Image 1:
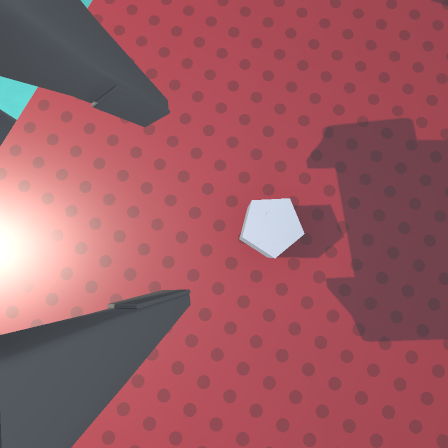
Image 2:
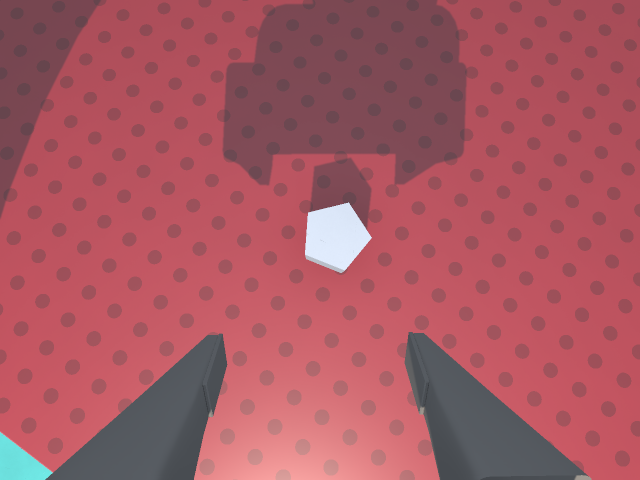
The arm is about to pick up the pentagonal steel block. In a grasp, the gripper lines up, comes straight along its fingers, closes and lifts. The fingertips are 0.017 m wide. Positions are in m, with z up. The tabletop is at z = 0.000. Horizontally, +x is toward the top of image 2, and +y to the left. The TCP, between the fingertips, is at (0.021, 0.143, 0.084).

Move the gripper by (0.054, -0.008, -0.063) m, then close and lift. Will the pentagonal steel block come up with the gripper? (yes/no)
yes

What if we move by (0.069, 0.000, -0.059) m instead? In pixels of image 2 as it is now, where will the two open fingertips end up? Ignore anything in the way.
(253, 214) and (378, 213)

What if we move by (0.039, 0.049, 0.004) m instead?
(107, 253) and (287, 252)

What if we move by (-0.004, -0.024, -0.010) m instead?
(285, 354) and (455, 352)
